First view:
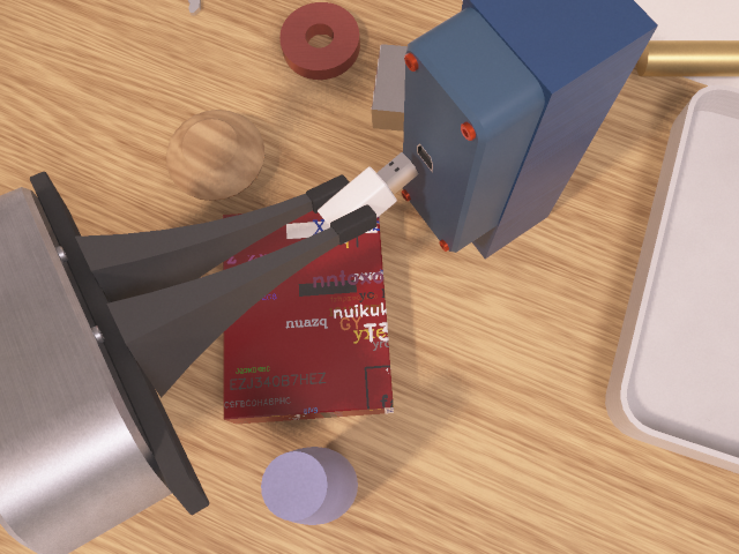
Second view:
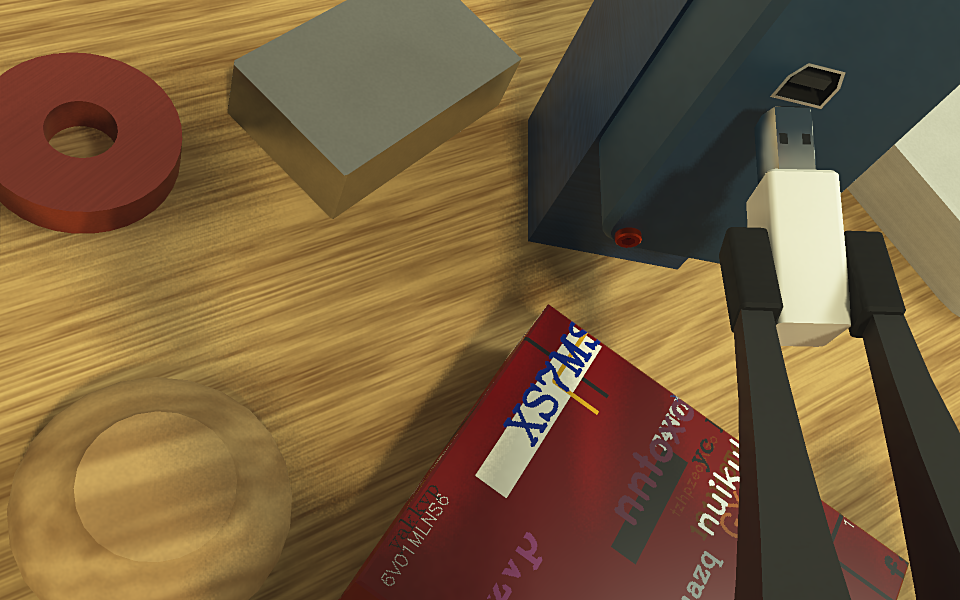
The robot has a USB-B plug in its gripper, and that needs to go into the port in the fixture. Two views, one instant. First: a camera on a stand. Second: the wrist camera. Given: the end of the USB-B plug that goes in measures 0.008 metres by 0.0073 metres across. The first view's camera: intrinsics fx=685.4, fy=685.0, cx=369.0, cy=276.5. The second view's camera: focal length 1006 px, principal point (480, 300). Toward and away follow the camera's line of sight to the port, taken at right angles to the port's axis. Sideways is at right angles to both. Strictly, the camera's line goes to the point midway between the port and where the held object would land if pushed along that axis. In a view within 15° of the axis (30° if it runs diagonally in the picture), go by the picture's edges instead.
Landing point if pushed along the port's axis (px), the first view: (419, 155)
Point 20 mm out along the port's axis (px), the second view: (829, 188)
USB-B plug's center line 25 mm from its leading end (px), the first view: (355, 207)
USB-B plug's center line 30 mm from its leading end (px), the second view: (798, 295)
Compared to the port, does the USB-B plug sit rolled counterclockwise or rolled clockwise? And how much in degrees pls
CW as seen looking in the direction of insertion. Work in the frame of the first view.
Counterclockwise, 16 degrees
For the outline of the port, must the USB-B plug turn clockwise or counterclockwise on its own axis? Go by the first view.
Clockwise
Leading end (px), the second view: (785, 116)
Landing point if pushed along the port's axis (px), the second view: (782, 96)
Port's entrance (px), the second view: (811, 85)
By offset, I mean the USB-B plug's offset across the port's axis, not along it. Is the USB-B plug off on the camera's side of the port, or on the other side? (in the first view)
the other side
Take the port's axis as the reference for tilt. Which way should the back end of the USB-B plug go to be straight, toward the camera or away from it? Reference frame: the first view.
Toward the camera, by 9°.
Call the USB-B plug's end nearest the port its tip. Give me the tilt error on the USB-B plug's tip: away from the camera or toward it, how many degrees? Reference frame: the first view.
Toward the camera, 9°
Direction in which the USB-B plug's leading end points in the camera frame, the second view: [0.02, -0.95, 0.30]
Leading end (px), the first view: (409, 161)
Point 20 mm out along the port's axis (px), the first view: (377, 187)
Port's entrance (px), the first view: (425, 156)
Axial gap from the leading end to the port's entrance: 4.2 mm
